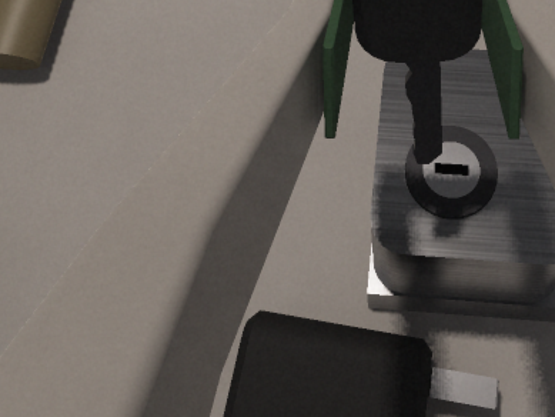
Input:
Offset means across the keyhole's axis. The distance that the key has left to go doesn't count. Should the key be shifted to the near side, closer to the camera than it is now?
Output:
No

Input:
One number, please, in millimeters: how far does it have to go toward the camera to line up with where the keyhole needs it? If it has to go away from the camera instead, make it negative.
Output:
-10.9 mm

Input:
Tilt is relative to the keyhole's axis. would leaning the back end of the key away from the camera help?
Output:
no

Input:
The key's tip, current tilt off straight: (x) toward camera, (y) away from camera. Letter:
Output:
x

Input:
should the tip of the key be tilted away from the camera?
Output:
yes

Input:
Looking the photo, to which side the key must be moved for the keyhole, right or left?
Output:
Right

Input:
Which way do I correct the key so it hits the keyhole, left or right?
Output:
right

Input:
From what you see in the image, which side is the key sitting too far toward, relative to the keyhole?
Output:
The left

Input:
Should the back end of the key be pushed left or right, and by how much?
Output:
Right, 5.2°
